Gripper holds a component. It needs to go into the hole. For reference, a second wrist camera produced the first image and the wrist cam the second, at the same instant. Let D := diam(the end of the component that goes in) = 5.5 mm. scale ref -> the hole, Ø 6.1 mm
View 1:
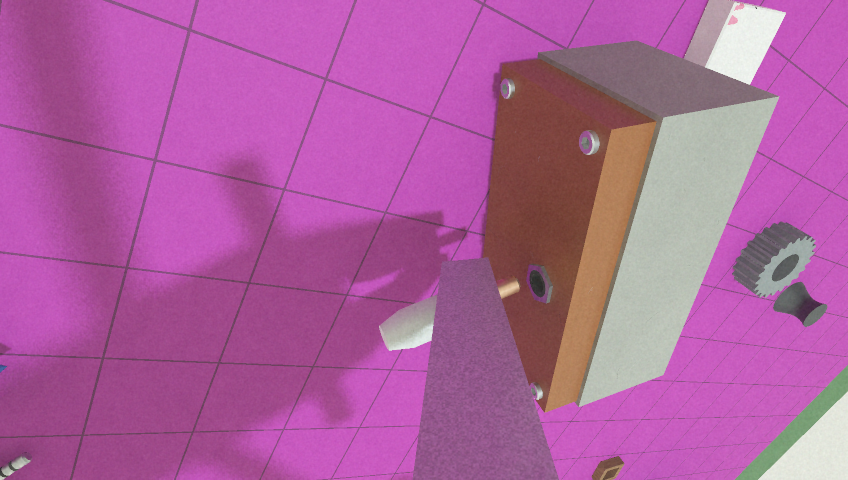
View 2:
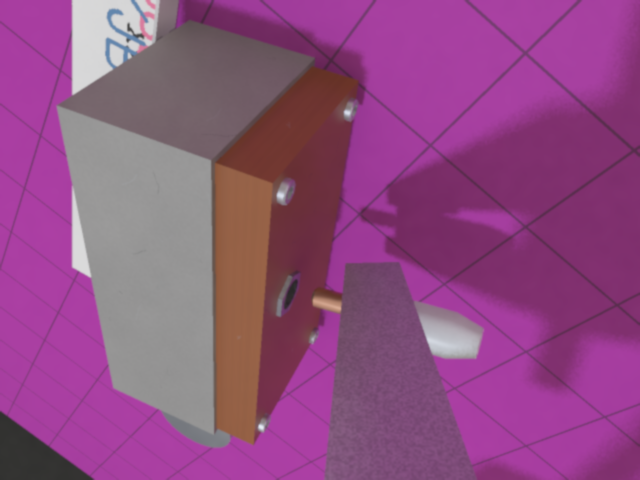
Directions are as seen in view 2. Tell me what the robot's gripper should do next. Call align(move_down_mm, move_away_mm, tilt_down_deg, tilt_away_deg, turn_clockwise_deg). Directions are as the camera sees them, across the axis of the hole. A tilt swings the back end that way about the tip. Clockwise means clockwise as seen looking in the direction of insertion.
align(1.9, -1.8, 5, 7, 0)
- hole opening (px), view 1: (537, 283)
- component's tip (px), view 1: (516, 282)
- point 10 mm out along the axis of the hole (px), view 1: (508, 291)
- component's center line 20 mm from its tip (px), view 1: (458, 306)
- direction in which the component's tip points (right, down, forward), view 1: [0.91, -0.34, 0.24]
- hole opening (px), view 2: (290, 294)
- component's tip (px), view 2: (314, 295)
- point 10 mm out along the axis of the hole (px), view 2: (325, 308)
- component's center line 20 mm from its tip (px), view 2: (385, 316)
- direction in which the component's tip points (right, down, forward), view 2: [-0.92, -0.23, 0.33]
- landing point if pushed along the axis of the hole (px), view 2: (294, 288)
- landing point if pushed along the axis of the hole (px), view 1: (532, 278)
